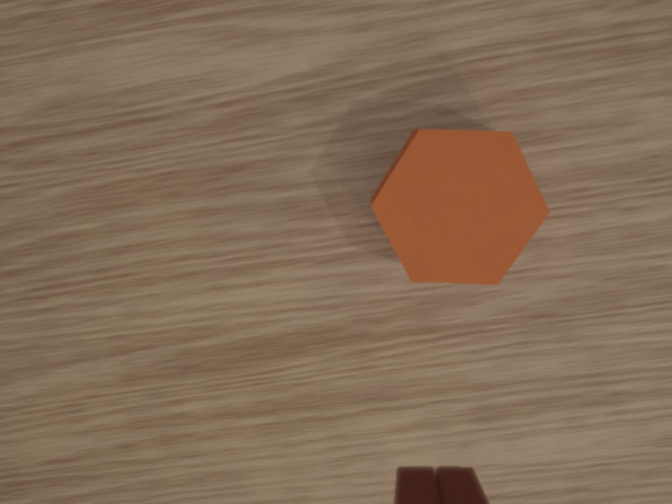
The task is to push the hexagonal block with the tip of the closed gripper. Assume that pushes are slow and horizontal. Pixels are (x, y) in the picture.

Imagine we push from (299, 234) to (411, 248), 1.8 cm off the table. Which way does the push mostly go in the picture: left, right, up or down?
right

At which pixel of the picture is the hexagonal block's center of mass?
(454, 204)

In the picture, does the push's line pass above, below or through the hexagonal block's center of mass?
Below it

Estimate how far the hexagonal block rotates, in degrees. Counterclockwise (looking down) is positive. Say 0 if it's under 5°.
15
